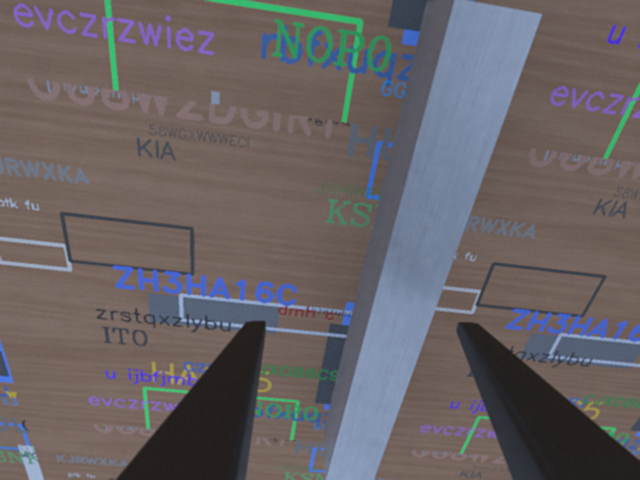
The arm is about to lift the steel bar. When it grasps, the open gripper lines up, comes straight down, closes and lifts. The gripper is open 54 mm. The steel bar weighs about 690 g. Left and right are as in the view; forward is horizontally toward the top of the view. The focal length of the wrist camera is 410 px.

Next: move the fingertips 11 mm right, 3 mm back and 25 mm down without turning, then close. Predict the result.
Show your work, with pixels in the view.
Open fingertips: (305, 282) and (464, 284)
Their height above the table: 12 mm
Way in: clear.
The fingers overlap it by 14 mm from their tips.
Width at the pads: 19 mm
Once gripped, the pads press on it about 5° from head-on.
Weight: about 690 g
Center of mass: (392, 299), 6 mm horizontally from the middle of where it's gripped
The pads can hold that.
Answer: It's held firmly, and lifts cleanly.

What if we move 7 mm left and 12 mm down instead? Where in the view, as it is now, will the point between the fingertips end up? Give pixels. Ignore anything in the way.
(336, 301)
